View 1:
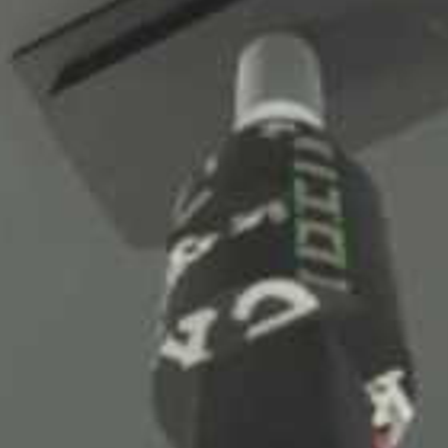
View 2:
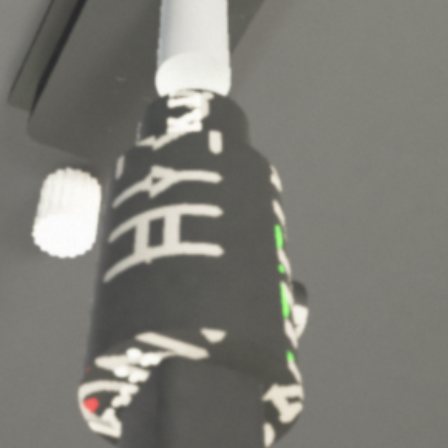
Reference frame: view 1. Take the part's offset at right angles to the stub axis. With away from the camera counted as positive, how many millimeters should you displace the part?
1 mm
